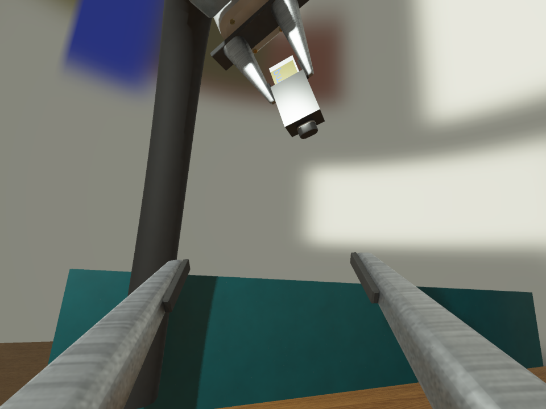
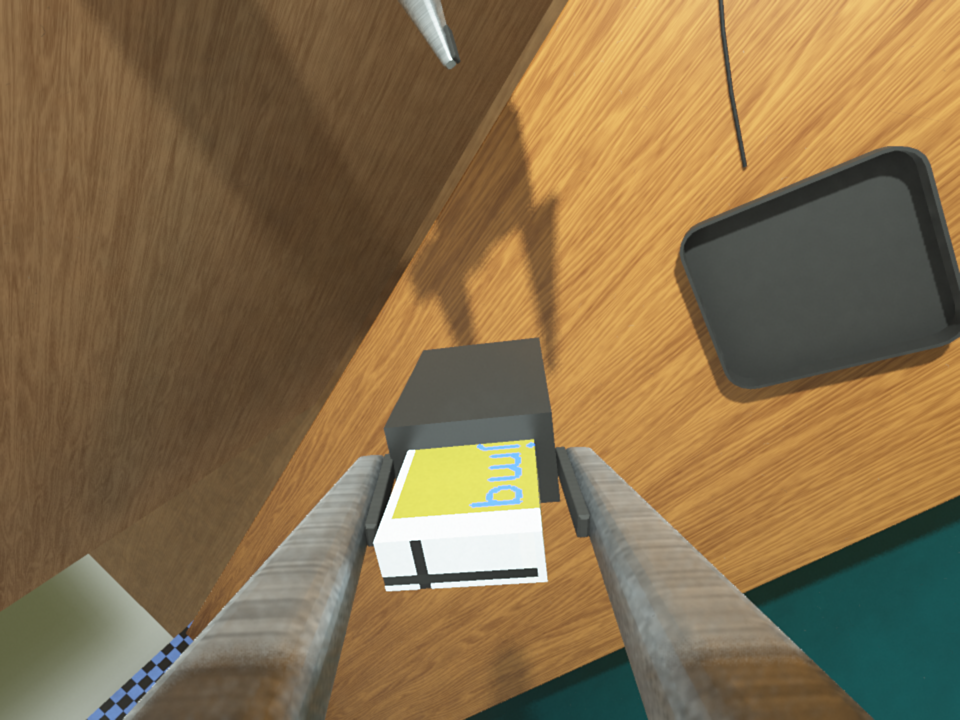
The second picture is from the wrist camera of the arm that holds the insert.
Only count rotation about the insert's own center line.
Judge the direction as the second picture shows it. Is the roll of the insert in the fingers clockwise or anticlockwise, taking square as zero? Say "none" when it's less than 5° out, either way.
Anticlockwise
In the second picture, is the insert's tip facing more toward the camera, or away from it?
Away
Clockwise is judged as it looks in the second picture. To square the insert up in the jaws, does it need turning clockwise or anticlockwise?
Clockwise
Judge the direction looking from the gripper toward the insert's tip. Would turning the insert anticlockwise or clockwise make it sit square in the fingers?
Clockwise
